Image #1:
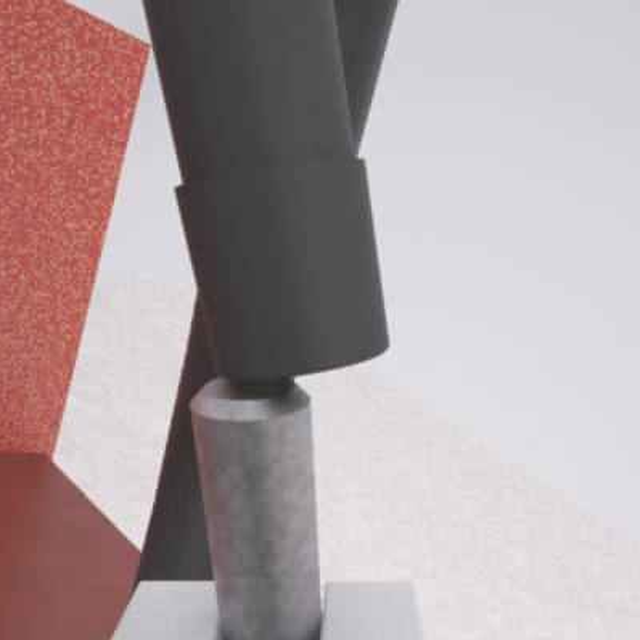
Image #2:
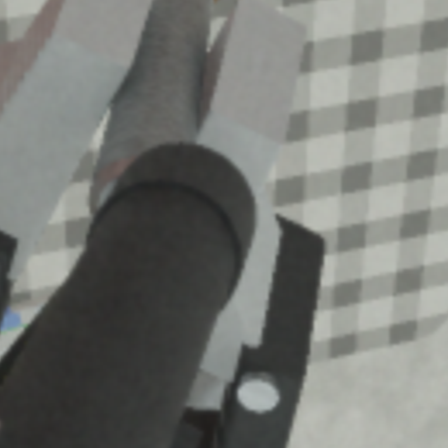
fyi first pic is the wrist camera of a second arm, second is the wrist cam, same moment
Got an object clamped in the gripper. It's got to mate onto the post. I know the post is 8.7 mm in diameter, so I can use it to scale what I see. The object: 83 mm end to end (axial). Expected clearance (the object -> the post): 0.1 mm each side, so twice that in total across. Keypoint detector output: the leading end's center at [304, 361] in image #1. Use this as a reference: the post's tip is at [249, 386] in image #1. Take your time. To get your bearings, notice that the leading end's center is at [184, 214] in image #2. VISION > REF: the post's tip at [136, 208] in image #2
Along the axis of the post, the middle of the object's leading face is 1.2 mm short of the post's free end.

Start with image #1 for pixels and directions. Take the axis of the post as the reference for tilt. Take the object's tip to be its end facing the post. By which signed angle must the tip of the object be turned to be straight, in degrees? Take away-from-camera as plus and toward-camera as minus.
+7.0°
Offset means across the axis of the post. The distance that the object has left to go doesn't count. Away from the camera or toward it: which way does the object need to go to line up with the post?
toward
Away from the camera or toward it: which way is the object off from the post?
away
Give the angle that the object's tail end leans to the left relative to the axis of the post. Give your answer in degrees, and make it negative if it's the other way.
+7.1
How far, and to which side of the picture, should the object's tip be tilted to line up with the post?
7.1° to the left
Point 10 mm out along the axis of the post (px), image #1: [235, 233]
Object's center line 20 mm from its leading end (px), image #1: [244, 33]
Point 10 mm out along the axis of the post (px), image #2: [125, 261]
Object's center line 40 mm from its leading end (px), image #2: [98, 392]
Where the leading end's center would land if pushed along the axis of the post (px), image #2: [184, 208]
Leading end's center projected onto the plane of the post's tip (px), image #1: [305, 378]
